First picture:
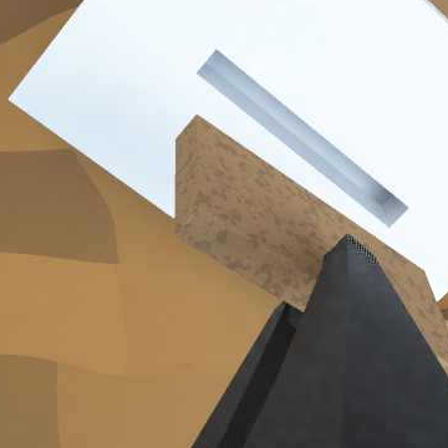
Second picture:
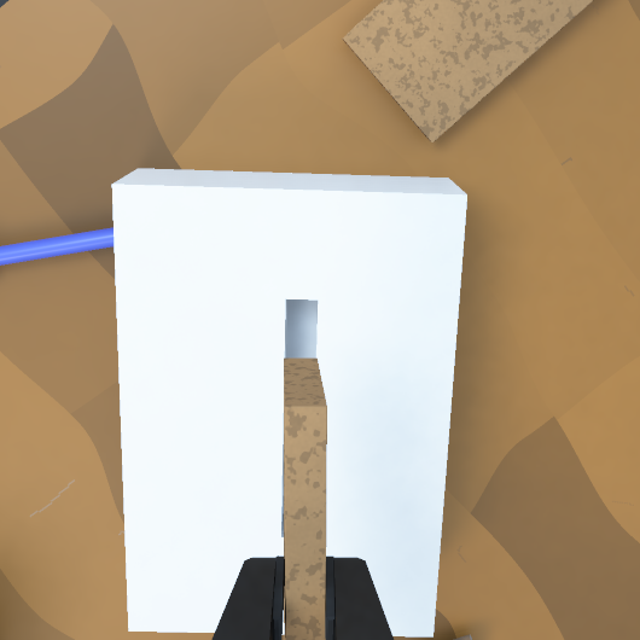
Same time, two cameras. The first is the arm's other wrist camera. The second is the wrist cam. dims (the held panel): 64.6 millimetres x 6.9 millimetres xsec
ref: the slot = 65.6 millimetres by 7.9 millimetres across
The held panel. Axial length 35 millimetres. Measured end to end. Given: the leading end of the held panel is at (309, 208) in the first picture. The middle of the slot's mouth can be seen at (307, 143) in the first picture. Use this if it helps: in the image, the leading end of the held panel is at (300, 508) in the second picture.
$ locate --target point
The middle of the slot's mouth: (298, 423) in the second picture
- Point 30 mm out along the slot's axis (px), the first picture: (315, 192)
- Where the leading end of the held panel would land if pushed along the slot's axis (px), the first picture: (300, 143)
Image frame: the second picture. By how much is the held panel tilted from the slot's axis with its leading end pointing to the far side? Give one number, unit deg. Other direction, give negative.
7
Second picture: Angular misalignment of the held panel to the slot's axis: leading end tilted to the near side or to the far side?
Far side
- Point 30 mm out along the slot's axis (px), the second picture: (295, 480)
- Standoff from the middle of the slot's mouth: 38.9 mm
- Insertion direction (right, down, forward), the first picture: [-0.08, -0.45, 0.89]
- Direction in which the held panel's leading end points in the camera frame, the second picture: [-0.06, -0.15, 0.99]
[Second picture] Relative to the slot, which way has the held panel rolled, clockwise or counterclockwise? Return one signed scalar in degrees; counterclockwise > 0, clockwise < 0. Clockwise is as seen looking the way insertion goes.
1
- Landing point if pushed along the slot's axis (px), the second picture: (303, 429)
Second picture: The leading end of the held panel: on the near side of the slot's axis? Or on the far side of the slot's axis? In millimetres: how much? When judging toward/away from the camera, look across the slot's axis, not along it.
Far side, 1.5 mm
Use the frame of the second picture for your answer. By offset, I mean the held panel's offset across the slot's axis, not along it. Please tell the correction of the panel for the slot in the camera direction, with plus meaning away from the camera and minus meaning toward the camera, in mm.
-1.5 mm
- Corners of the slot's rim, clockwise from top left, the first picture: (216, 48), (409, 207), (389, 228), (195, 73)
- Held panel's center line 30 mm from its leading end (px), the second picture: (304, 577)
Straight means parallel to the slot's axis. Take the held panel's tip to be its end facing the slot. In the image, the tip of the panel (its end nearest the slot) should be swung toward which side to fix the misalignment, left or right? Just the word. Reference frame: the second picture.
right
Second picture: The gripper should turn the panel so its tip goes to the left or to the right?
So the tip goes to the right.
